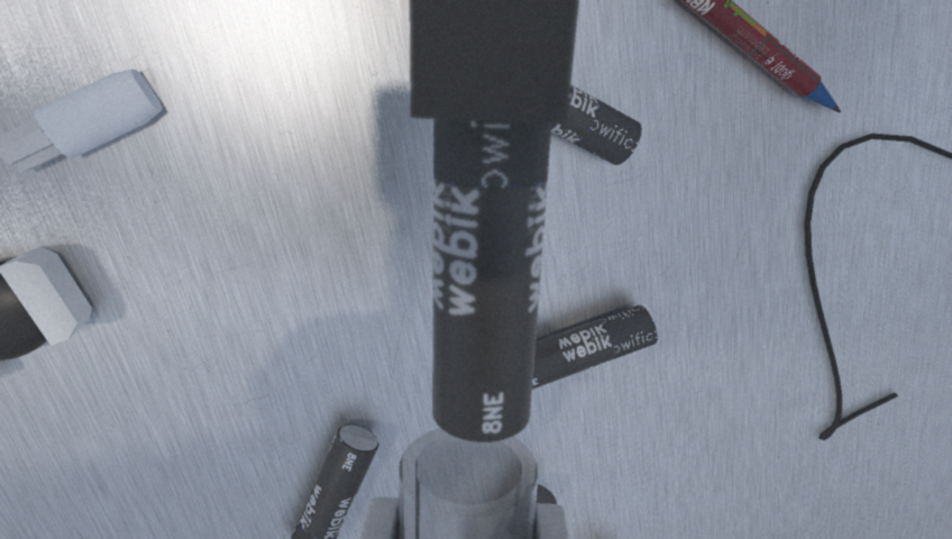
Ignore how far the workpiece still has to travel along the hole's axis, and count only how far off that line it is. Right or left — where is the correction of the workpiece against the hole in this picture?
Left
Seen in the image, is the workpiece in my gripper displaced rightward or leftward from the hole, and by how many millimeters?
Rightward, 1.9 mm
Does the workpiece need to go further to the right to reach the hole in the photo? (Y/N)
N
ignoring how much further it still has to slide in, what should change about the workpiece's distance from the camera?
make it closer
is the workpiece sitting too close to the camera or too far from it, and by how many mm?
too far from the camera, 1.3 mm
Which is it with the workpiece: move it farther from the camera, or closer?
Move it closer to the camera, 1.3 mm.
